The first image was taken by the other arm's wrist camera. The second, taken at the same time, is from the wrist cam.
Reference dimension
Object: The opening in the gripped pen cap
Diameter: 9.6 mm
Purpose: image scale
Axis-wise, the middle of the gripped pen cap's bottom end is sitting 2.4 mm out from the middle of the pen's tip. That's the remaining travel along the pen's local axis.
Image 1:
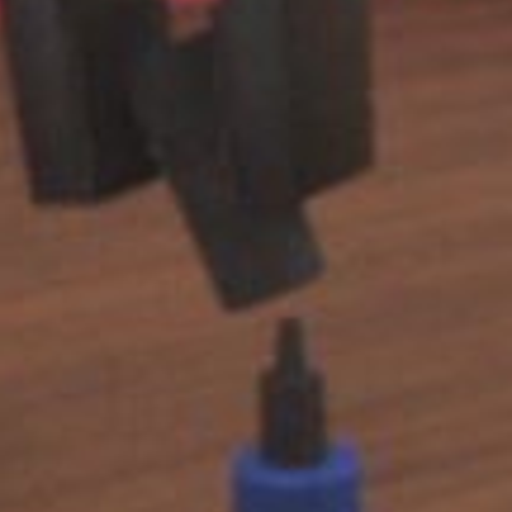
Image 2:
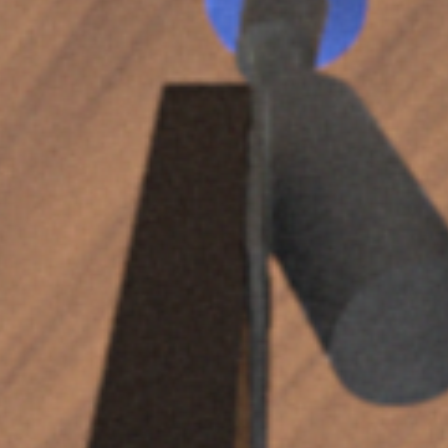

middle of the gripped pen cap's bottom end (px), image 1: (276, 290)
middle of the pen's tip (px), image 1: (288, 319)
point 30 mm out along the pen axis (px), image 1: (276, 53)
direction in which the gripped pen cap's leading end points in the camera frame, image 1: [0.37, 0.90, 0.24]
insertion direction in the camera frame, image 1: [0.02, 0.93, 0.37]
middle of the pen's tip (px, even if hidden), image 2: (268, 96)
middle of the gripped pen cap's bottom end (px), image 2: (296, 137)
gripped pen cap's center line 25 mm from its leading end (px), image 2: (393, 298)
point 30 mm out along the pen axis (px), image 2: (229, 303)
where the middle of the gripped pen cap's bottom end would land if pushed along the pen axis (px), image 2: (298, 122)
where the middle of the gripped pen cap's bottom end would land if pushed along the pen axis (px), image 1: (277, 311)
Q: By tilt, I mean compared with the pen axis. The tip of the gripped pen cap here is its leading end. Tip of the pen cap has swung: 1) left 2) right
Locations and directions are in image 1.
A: 2
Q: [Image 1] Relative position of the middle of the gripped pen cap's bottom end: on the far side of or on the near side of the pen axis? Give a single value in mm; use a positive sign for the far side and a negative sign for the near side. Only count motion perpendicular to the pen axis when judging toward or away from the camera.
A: +3.5
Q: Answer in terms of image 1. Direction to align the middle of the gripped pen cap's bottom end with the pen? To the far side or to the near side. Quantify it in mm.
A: near side, 3.5 mm
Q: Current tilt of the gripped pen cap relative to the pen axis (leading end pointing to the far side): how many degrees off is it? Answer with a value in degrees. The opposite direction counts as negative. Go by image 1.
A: -8
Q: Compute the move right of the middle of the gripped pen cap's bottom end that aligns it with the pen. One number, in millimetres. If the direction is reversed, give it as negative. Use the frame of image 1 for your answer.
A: +1.3
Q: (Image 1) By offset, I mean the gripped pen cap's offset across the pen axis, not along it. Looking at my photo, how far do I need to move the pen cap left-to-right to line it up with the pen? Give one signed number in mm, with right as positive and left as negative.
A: +1.3 mm
